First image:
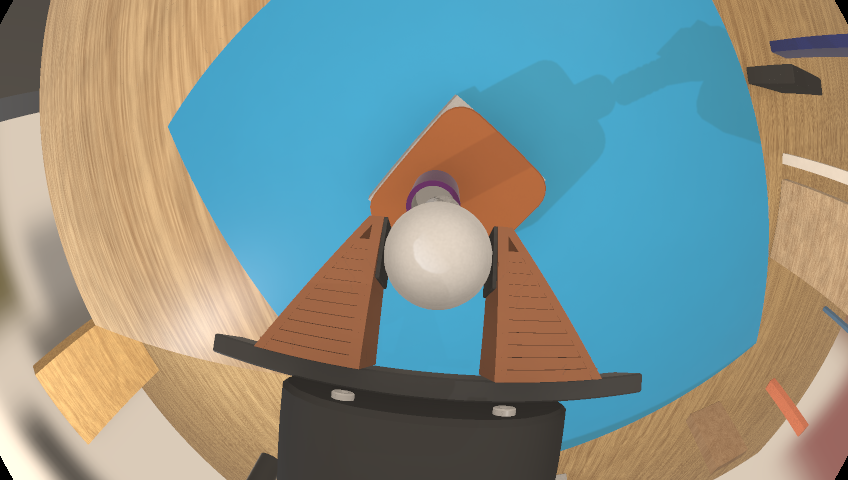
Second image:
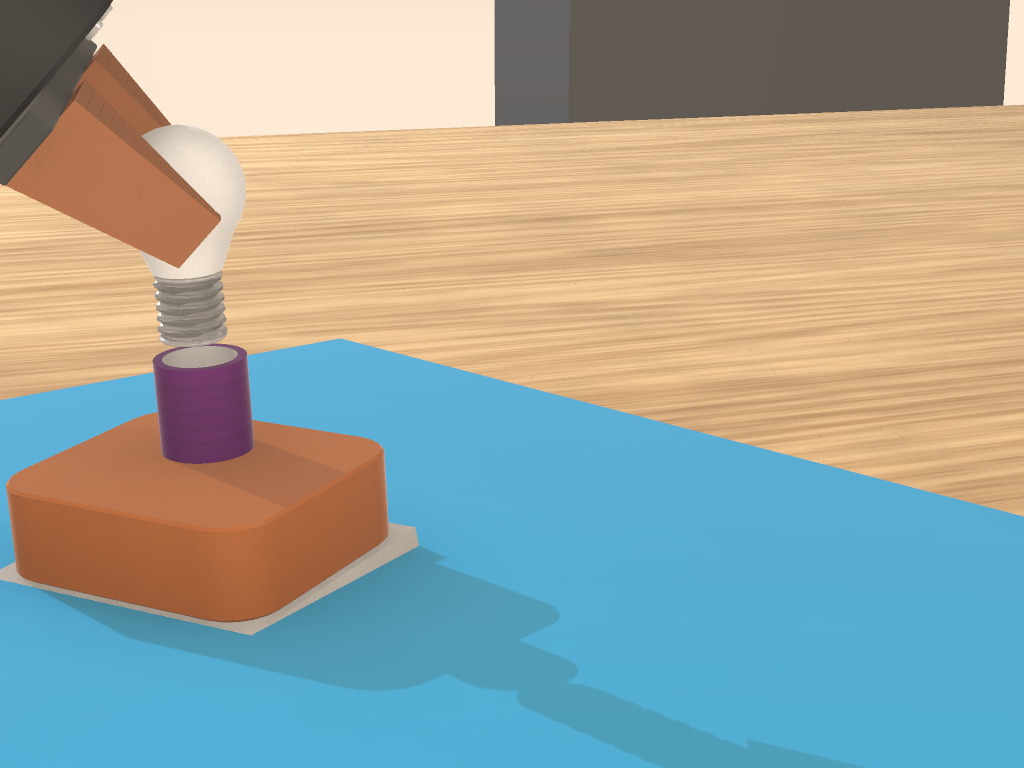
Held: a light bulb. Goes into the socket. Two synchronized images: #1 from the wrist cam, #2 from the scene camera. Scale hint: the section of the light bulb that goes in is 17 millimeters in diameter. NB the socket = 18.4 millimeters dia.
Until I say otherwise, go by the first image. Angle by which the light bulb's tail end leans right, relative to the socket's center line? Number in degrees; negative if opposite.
0
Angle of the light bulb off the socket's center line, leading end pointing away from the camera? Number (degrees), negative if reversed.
0
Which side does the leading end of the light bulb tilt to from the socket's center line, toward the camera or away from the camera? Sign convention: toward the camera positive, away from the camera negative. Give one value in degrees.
0
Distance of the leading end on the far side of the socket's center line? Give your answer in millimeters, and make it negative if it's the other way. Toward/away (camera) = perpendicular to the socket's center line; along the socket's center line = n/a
0.8
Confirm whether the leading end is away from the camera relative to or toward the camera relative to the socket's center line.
Away
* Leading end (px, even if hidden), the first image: (441,214)
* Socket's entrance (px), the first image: (433,207)
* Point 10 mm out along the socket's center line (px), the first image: (431,214)
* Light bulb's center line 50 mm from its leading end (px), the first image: (435,281)
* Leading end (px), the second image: (193,338)
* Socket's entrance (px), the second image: (199,356)
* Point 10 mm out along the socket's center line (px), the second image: (196,317)
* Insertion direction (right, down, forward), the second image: [0.04, 0.95, 0.31]
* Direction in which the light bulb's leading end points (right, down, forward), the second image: [0.04, 0.95, 0.31]
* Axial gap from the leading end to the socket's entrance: 5.9 mm
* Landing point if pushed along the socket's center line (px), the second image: (195,361)
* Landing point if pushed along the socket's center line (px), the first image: (441,210)
